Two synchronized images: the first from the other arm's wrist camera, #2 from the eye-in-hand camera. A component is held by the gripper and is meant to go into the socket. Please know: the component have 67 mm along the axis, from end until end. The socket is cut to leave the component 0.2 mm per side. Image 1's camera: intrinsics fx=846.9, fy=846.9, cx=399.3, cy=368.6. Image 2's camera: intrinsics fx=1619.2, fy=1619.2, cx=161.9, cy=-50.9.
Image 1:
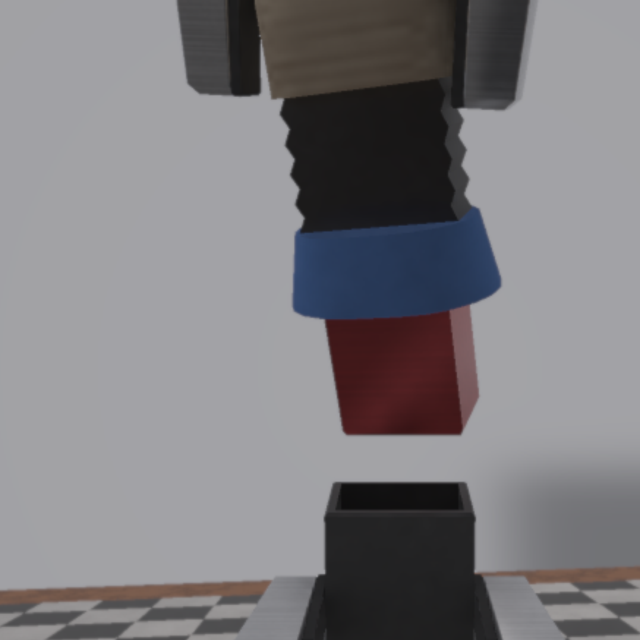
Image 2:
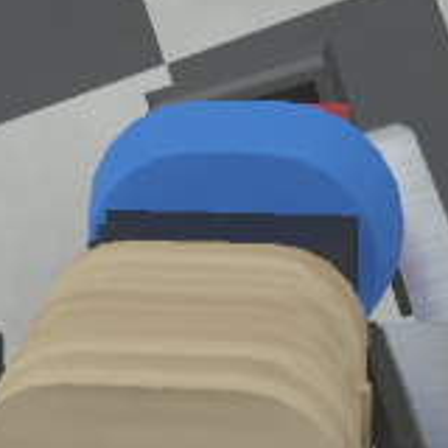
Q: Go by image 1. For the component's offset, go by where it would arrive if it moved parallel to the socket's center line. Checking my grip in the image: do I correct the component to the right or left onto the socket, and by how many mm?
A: Left, 1.9 mm

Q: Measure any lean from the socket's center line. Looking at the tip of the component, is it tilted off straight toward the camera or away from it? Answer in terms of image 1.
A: Away

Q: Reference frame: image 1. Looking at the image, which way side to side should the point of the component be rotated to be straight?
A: Left

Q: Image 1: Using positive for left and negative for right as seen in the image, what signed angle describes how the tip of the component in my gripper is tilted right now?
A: -7.2°

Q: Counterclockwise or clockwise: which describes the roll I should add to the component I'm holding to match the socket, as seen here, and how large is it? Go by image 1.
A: Counterclockwise, 16.3°.

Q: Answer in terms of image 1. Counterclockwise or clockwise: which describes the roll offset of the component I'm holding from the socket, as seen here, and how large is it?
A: Clockwise, 16.3°.

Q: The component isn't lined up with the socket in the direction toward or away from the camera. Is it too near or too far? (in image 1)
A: Too far

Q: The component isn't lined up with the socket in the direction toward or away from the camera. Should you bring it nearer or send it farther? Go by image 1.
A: Nearer

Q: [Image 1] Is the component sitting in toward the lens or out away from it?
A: out
